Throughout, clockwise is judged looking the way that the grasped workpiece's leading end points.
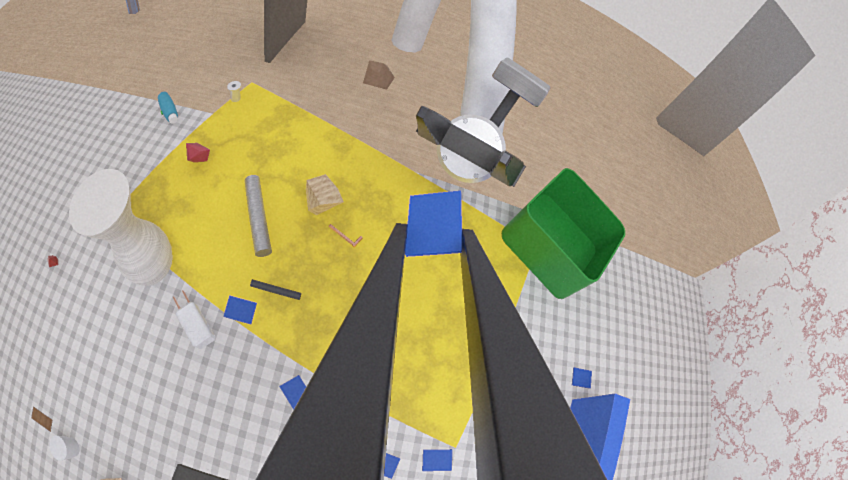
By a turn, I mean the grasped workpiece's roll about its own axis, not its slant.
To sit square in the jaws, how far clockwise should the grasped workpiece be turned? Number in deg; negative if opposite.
+17

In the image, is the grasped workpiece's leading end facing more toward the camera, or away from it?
away
